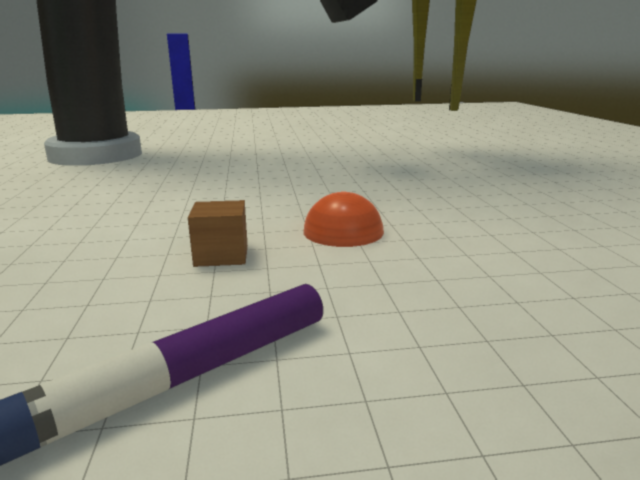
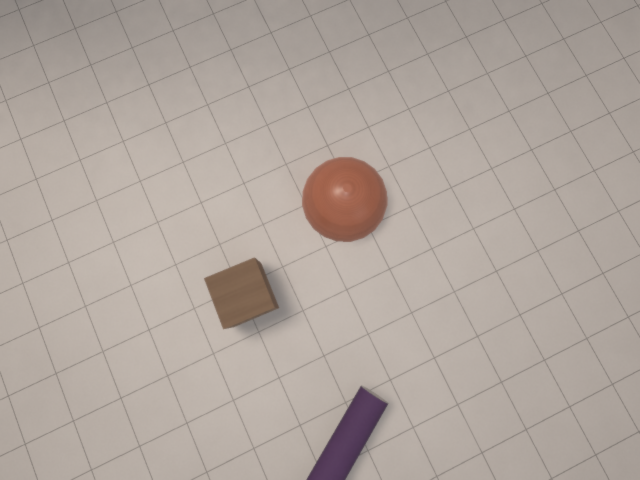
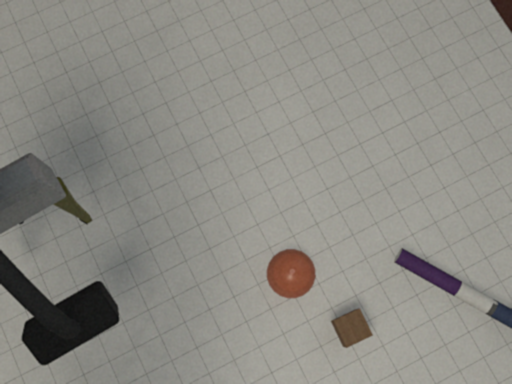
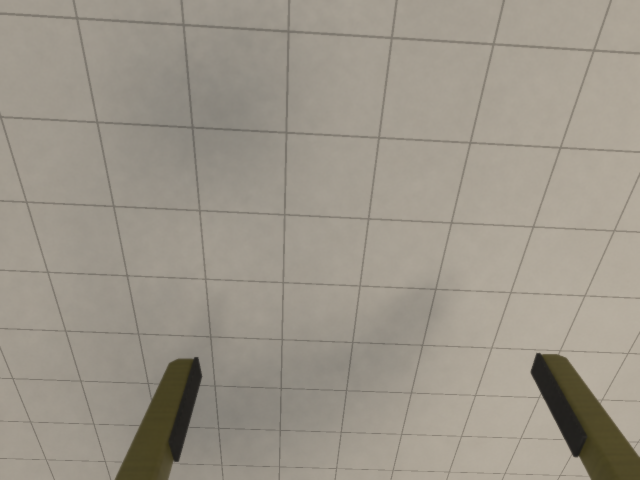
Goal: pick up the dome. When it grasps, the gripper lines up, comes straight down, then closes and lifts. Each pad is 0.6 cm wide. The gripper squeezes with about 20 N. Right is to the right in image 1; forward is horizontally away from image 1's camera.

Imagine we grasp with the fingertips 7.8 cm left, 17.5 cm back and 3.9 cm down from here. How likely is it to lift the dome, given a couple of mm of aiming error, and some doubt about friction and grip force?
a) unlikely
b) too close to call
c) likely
a
